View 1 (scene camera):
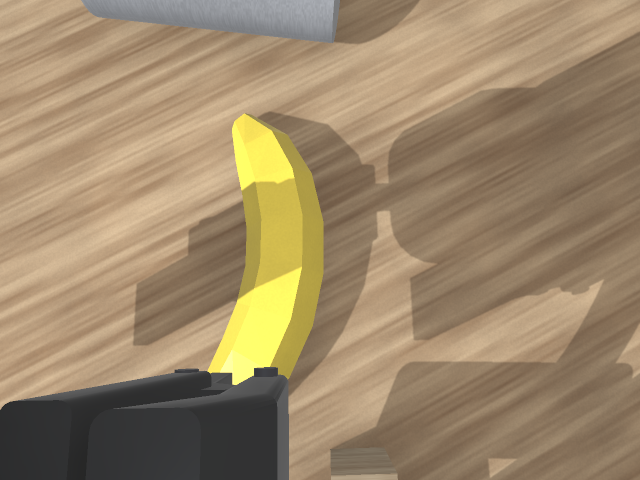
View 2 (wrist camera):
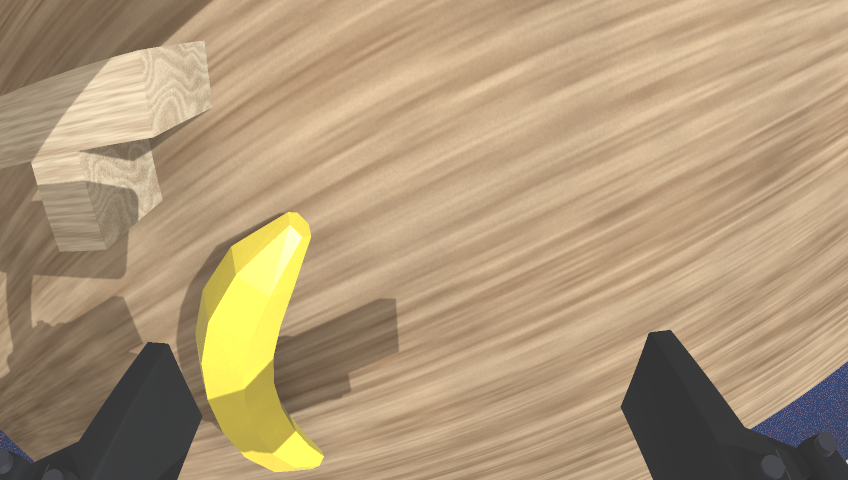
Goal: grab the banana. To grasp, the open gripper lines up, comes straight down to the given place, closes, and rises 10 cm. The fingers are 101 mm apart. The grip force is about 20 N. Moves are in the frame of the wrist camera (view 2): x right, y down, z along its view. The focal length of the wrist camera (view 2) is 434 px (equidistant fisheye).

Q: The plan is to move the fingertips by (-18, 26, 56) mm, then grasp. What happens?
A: A finger hits the banana on the way in.

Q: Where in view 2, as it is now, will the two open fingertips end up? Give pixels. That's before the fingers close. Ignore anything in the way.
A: (228, 398) and (508, 398)

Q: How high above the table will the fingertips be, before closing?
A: 22 mm
